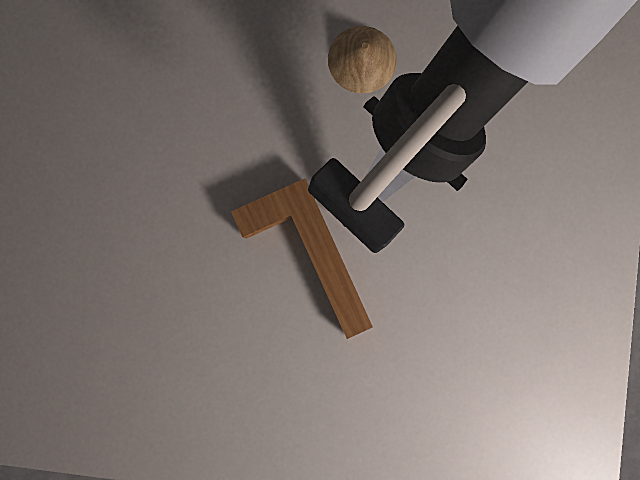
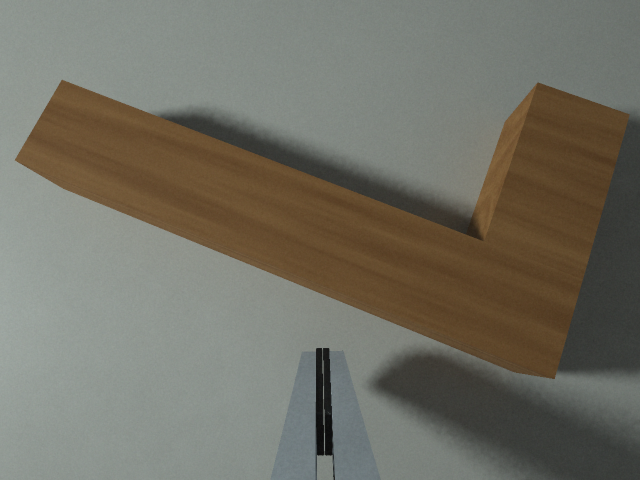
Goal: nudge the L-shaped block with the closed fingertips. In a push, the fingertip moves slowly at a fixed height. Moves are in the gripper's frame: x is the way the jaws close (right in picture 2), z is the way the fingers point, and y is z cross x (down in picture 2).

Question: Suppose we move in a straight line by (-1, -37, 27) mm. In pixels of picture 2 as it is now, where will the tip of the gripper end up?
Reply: (316, 199)

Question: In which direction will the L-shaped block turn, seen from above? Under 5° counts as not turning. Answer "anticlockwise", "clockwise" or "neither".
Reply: clockwise

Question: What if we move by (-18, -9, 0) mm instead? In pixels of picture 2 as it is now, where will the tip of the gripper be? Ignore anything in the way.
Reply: (252, 338)
